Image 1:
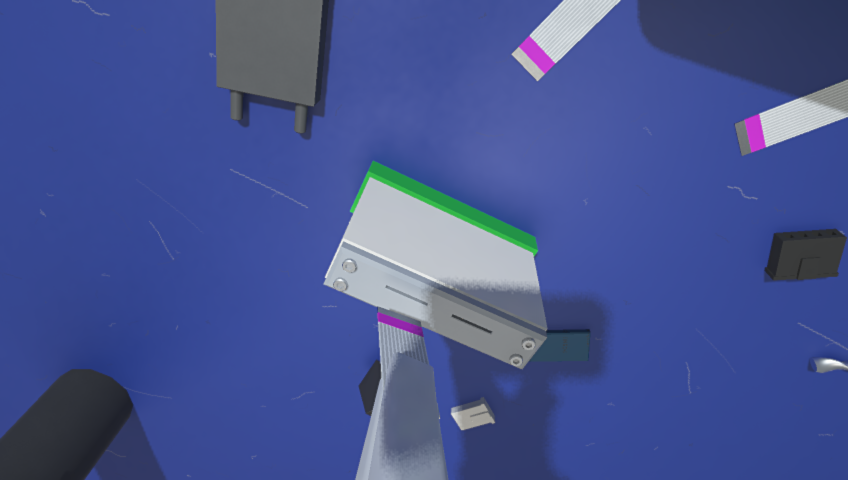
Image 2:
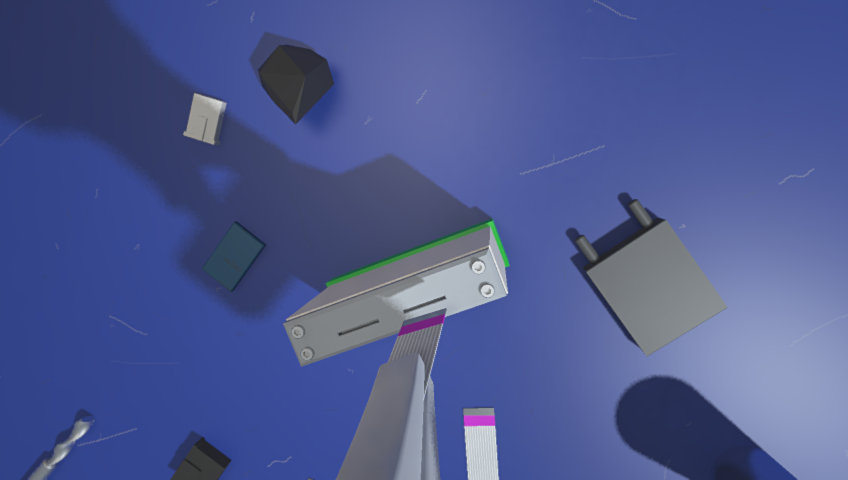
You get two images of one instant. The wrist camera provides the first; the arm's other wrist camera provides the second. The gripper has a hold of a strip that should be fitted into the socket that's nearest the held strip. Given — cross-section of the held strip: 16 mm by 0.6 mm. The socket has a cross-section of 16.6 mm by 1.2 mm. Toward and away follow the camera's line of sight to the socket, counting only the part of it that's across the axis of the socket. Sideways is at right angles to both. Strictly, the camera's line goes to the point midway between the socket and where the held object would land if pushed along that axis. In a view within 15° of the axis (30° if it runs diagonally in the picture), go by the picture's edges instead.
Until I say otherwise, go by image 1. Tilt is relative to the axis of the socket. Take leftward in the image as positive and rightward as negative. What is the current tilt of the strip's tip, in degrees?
10°
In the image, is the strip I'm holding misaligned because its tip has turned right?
No
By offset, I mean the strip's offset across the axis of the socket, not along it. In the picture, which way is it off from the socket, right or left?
left
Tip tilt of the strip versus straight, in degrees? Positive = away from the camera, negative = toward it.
+9°
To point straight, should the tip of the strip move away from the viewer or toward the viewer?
toward
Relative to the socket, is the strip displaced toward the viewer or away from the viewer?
Toward the viewer
